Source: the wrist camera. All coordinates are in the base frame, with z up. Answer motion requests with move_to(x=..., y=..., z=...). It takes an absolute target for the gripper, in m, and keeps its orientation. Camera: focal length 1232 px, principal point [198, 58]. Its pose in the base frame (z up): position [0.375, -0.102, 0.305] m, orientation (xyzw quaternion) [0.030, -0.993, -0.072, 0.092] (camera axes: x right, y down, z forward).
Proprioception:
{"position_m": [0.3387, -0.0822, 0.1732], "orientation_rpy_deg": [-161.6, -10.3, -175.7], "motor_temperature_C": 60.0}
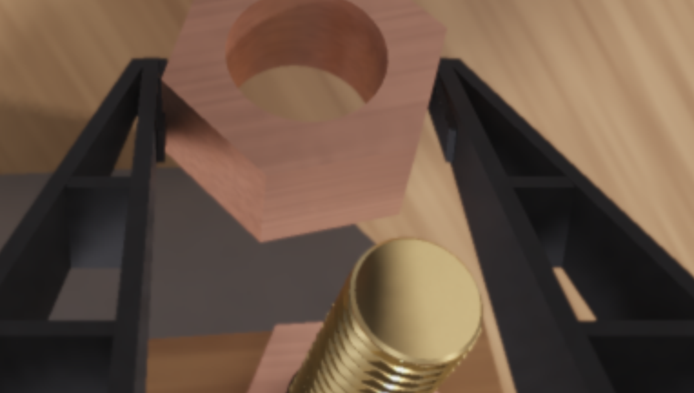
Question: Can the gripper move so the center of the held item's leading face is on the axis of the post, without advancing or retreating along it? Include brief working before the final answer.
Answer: Now at [0.3387, -0.0822, 0.1732]
Move by [-0.0147, 0.0099, 0.0104]
x: 0.3387 - 0.0147 = 0.3240
y: -0.0822 + 0.0099 = -0.0723
z: 0.1732 + 0.0104 = 0.1836
Answer: move_to(x=0.3240, y=-0.0723, z=0.1836)
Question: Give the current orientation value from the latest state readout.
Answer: [-161.6, -10.3, -175.7]
